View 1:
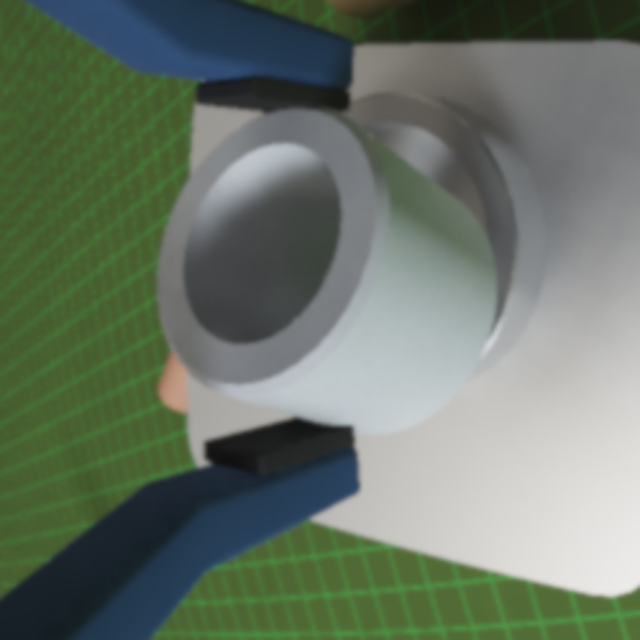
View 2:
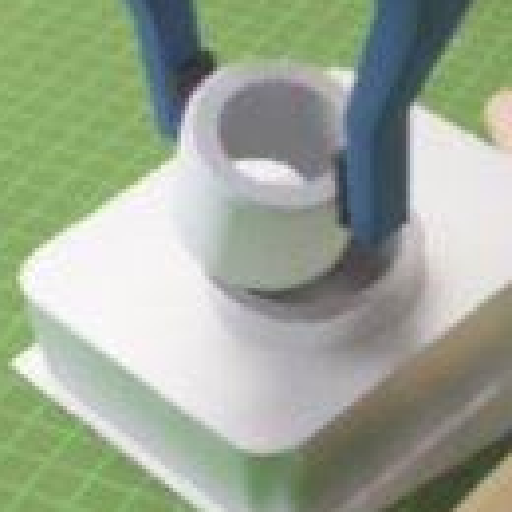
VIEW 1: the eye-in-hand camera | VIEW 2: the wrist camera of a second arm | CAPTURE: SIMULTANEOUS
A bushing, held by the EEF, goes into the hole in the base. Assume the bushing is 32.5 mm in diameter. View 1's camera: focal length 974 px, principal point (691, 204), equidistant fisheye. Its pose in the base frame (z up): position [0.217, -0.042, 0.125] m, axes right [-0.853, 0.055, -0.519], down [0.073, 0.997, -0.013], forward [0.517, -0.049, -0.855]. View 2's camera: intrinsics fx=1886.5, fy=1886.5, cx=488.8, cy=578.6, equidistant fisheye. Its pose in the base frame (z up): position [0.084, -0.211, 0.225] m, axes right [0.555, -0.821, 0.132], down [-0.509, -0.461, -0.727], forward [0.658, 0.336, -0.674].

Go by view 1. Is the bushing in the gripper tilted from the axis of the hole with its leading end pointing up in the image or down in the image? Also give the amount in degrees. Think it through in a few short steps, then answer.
Leading end at (382, 305)
20 mm back along its center line: (283, 254)
If it were straight, that would be at (274, 321)
The difference has a component of 65.4 px up in the image
At about 9.32 px/mm, that's 65.4 / 9.32 = 7.0 mm
Its tail end leans asin(7.0 / 20) = 20° that way, so its leading end points down in the image
=> down, 20°
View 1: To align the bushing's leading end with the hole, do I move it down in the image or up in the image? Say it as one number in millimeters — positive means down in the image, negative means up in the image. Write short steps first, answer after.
Leading end at (382, 305), hole at (383, 245)
Gap along the axis ≈ 7.2 mm
Pushed straight in, it lands at (415, 300)
Its miss has a component of 57.9 px down in the image
Scale that way ≈ 7.6 px/mm
Offset = 57.9 / 7.6 = 7.6 mm
=> -7.6
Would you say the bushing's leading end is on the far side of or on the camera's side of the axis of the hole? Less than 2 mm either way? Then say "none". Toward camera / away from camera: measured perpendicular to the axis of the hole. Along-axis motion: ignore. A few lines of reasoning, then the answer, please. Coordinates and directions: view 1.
View 1: leading end at (382, 305), hole at (383, 245)
View 2: leading end at (260, 211), hole at (311, 242)
Let g be the gap along the axis, d the offset away from view 1's camera, and s the offset downward in view 1
s ≈ 7.6 mm
In view 1 it looks 0.7 mm out along the axis: 0.6 g + 0.8 d - 0.04 s = 0.7
In view 2 it looks -8.5 mm across the axis (right is positive): 0.64 d - 0.77 s = -8.5
Solving: g = 7.2 mm, d = -4.1 mm
=> camera's side
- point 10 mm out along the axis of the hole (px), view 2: (307, 200)
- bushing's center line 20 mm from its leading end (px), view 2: (277, 146)
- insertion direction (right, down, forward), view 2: [0.02, 0.61, 0.79]
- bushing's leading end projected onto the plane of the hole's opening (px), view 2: (264, 241)
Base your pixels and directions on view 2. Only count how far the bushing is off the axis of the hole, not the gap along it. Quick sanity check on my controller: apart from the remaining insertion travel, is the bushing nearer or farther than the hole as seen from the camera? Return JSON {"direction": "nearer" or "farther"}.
{"direction": "farther"}
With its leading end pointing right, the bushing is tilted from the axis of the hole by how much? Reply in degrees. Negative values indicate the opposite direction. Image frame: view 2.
-13
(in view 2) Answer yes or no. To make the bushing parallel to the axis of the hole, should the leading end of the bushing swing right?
yes
